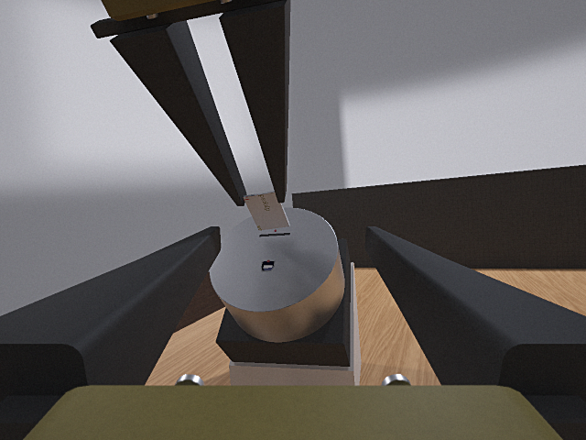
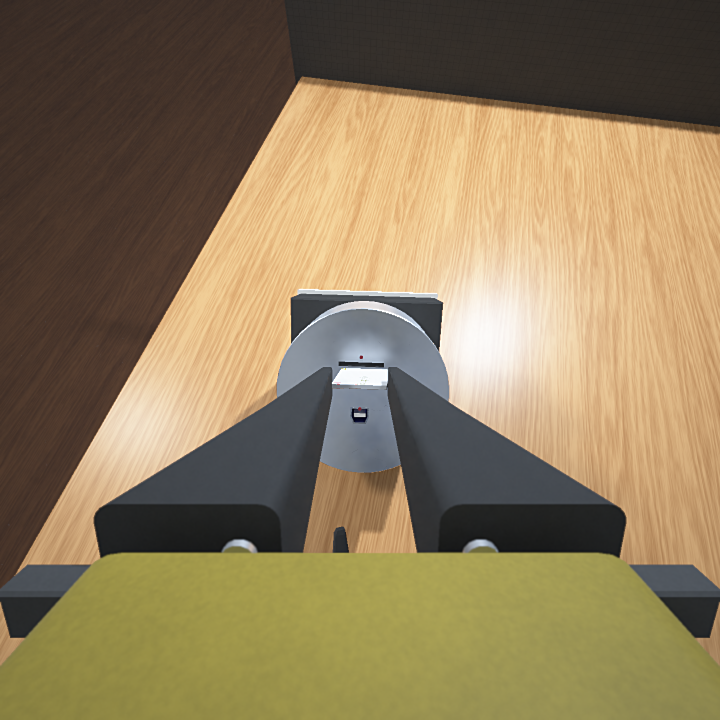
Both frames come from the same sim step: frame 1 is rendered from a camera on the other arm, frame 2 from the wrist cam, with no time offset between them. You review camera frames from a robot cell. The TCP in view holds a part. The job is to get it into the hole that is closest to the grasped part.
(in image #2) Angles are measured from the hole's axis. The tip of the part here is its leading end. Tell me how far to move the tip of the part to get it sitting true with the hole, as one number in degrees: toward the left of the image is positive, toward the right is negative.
4°

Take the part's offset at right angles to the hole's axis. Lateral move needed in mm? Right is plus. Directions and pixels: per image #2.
-2 mm

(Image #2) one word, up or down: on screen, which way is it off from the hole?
down

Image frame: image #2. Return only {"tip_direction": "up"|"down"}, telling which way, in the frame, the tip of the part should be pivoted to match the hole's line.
{"tip_direction": "up"}

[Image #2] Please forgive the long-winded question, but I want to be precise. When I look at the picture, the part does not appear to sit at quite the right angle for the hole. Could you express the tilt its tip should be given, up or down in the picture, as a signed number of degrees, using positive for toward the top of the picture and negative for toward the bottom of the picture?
+3°
